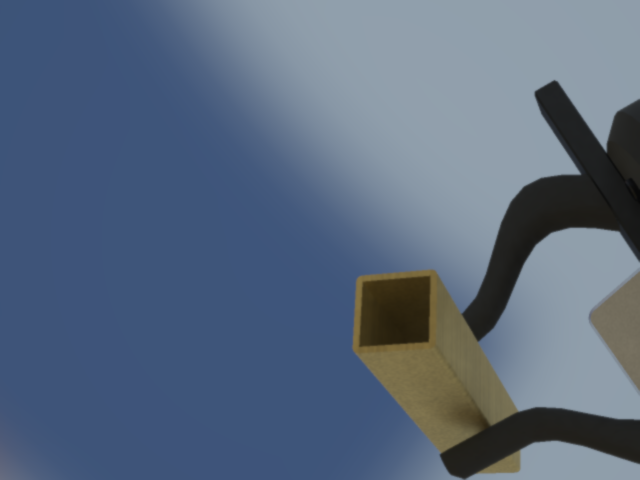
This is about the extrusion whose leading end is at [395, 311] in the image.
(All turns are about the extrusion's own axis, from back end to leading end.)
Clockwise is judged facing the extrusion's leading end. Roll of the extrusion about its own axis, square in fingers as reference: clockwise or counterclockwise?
Clockwise
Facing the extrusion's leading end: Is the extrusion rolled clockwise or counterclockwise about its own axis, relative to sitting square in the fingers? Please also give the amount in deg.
Clockwise, 26°
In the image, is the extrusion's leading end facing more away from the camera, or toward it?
Toward
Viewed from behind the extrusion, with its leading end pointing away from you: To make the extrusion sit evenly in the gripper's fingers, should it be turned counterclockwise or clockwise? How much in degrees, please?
Clockwise, 26°
